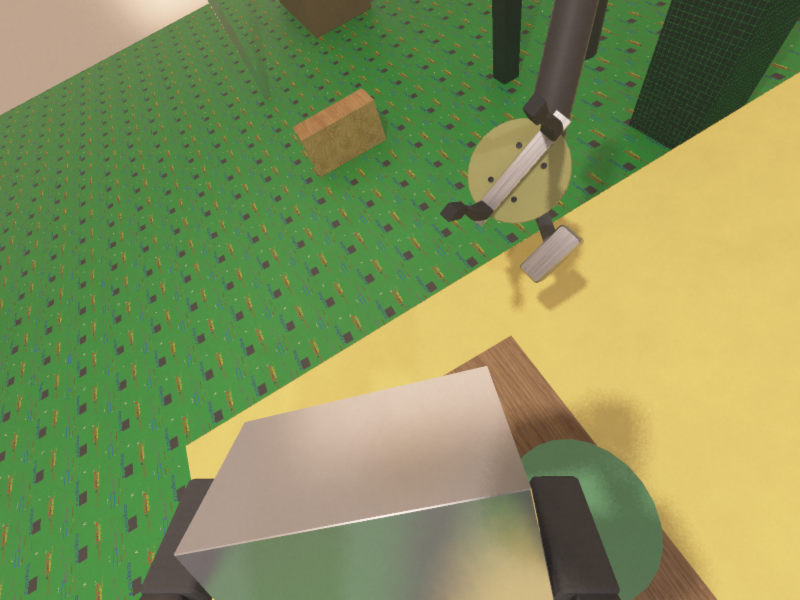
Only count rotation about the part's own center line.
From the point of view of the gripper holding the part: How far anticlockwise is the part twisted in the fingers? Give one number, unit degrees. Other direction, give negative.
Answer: 15
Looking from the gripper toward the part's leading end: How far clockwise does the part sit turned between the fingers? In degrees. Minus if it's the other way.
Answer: -15
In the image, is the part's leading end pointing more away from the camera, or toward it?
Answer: away
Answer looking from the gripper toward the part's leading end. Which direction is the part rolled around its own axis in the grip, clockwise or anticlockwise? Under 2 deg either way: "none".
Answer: anticlockwise
